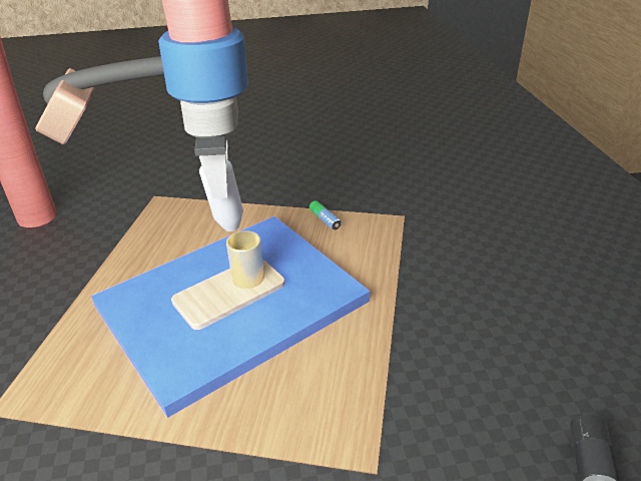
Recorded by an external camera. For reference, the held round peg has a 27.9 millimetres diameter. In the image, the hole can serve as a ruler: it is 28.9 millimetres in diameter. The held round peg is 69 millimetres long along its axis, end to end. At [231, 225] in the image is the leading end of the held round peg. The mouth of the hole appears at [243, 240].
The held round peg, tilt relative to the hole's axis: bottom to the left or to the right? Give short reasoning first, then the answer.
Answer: Bottom at [231, 225]
30 mm back along its center line: [225, 202]
If it were straight, that would be at [228, 198]
The difference has a component of 3.1 px to the left
At about 1.12 px/mm, that's 3.1 / 1.12 = 2.8 mm
Its upper end leans asin(2.8 / 30) = 5° that way, so its bottom points to the right
So: right

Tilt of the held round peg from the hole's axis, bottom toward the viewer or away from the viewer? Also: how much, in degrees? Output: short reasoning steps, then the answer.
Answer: Bottom at [231, 225]
30 mm back along its center line: [225, 202]
If it were straight, that would be at [228, 198]
The difference has a component of 2.5 px toward the viewer
At about 0.59 px/mm, that's 2.5 / 0.59 = 4.2 mm
Its upper end leans asin(4.2 / 30) = 8° that way, so its bottom points away from the viewer
So: away, 8°
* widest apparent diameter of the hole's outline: 30 px
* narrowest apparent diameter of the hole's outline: 18 px
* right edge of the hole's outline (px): [258, 238]
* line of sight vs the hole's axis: 54°
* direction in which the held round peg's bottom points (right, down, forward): [0.09, 0.69, 0.72]
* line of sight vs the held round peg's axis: 47°
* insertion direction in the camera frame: [0.02, 0.80, 0.60]
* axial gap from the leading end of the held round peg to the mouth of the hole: 18.2 mm
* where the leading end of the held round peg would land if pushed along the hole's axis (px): [234, 241]
